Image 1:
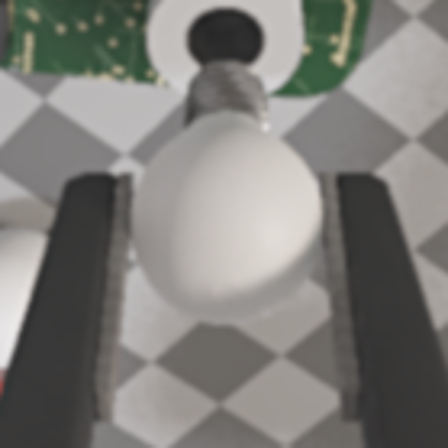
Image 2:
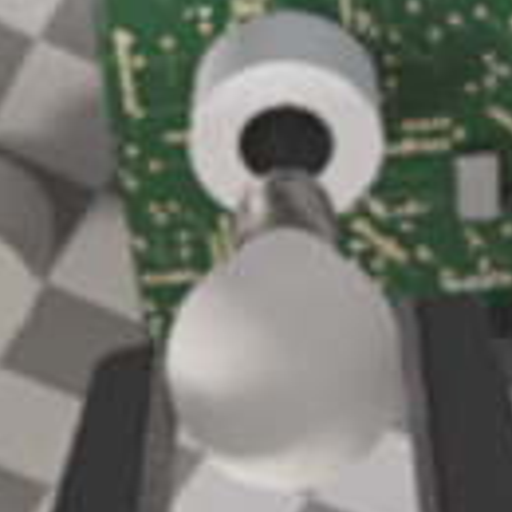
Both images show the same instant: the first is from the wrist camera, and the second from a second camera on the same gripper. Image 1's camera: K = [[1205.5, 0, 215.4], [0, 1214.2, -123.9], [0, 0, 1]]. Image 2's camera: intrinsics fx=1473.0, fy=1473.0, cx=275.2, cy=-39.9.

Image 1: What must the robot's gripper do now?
It's lined up and straight, so push it straight in.
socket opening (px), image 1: [225, 40]
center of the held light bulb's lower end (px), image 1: [225, 92]
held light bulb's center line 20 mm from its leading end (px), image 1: [226, 186]
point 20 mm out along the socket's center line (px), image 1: [226, 122]
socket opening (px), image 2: [286, 145]
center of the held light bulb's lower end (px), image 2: [286, 209]
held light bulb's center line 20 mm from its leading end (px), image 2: [286, 321]
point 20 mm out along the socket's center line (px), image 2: [285, 243]
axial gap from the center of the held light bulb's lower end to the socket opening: 13.4 mm
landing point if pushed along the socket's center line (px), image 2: [286, 145]
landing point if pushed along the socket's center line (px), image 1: [225, 40]
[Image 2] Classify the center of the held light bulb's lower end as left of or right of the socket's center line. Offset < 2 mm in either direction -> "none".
none
